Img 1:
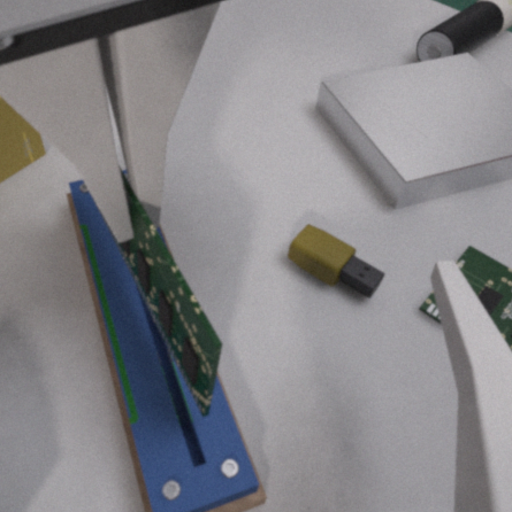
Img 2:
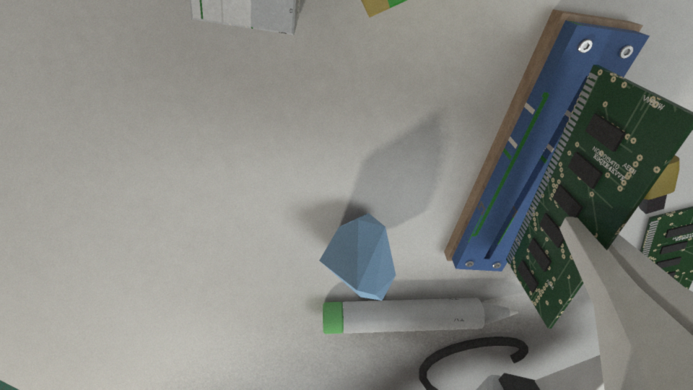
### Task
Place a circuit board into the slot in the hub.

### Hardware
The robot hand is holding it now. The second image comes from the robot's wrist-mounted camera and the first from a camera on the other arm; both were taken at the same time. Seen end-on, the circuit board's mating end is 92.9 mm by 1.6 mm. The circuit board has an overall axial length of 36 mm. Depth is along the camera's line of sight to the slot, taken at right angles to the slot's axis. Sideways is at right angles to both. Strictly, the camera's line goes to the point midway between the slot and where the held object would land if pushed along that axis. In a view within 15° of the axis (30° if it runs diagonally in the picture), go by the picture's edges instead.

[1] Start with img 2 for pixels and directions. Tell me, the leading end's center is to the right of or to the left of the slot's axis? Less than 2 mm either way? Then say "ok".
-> Right

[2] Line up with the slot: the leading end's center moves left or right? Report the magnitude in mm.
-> Left, 5 mm

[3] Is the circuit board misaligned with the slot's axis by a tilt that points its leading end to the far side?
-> No

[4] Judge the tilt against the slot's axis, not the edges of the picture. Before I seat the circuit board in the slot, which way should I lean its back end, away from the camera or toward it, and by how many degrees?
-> Toward the camera, by 3 degrees.

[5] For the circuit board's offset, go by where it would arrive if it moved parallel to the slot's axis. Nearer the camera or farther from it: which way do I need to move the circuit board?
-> Farther from it.

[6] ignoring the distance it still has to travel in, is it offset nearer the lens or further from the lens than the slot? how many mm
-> nearer the lens, 6 mm

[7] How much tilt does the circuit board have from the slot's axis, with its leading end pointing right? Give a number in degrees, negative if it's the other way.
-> -2

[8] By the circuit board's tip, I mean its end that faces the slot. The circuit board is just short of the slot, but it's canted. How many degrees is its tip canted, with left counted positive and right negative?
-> +2°

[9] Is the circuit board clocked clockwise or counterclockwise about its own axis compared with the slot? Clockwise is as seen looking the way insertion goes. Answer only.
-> Counterclockwise

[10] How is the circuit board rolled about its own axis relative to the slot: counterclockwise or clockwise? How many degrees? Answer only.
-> Counterclockwise, 8°

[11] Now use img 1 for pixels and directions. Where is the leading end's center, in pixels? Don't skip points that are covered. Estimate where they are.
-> (135, 277)

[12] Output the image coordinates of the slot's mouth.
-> (149, 308)

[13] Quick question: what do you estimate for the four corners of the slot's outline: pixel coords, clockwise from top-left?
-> (110, 204), (119, 202), (205, 459), (192, 463)

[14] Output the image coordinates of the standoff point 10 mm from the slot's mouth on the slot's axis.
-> (146, 290)

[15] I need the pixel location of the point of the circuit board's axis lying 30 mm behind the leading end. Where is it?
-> (131, 208)

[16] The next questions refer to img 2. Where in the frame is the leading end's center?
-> (541, 182)

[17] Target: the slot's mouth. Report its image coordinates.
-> (528, 185)

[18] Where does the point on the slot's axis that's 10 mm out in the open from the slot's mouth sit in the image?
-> (540, 200)

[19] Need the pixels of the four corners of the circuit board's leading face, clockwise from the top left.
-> (589, 72), (594, 71), (510, 255), (507, 255)

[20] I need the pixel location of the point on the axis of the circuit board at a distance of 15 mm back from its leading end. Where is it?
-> (564, 207)

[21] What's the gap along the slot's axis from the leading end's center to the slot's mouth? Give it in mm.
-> 8 mm

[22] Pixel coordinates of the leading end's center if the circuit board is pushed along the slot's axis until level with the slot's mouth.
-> (532, 171)

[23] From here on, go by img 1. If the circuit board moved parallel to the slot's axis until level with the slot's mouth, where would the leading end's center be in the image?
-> (137, 291)

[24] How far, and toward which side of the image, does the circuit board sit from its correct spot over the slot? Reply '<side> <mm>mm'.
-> left 3mm
